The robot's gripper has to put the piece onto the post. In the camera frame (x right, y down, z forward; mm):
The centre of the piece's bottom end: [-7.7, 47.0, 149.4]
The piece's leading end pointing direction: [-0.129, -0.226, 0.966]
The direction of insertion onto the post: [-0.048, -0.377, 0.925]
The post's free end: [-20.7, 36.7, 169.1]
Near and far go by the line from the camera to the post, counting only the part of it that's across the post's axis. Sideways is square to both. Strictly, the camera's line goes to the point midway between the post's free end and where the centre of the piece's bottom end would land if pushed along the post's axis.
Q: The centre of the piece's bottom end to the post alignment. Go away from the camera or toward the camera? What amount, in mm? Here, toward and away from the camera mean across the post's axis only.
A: Toward, 1.2 mm
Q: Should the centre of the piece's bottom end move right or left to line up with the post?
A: Left
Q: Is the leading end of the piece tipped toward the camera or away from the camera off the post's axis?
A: Away
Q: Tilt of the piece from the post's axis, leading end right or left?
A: Left
